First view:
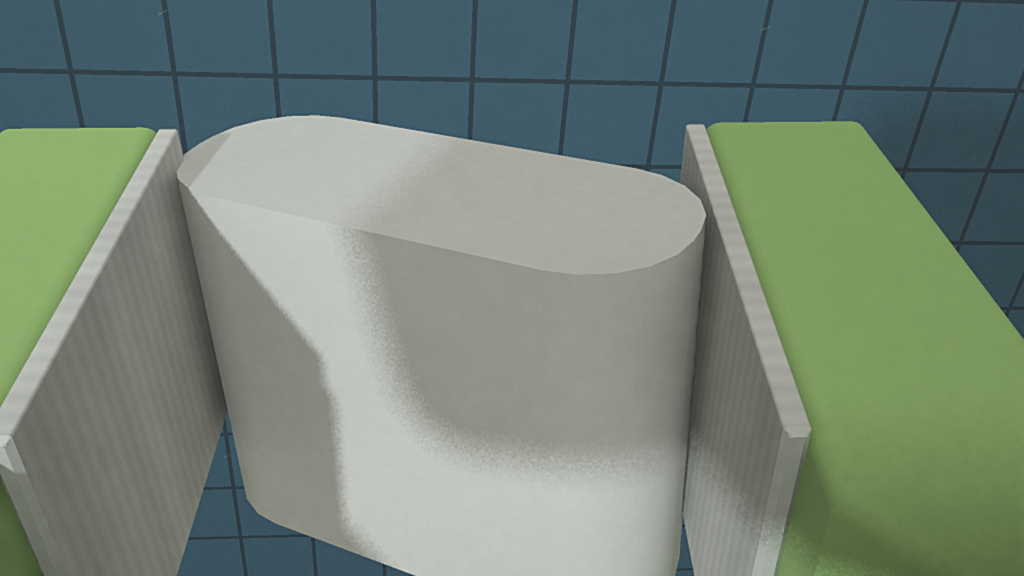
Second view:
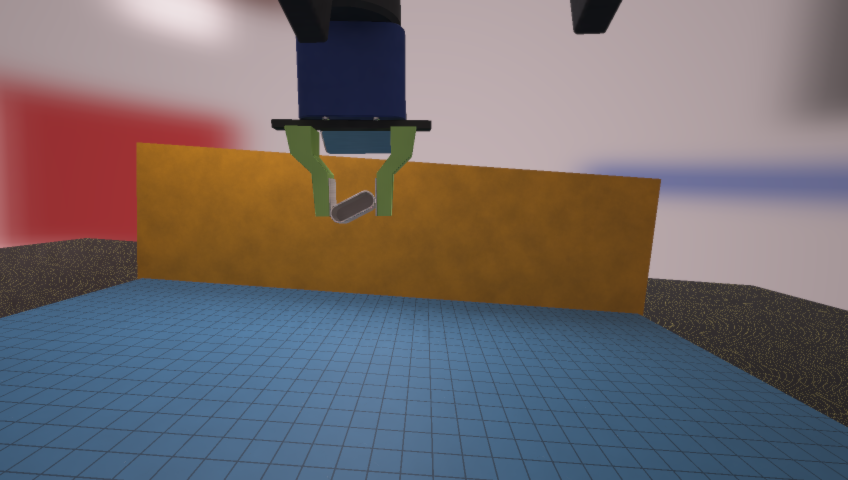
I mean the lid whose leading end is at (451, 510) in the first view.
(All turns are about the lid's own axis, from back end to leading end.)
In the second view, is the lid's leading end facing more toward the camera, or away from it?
Toward

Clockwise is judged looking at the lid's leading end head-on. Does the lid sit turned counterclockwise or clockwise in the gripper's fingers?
Counterclockwise
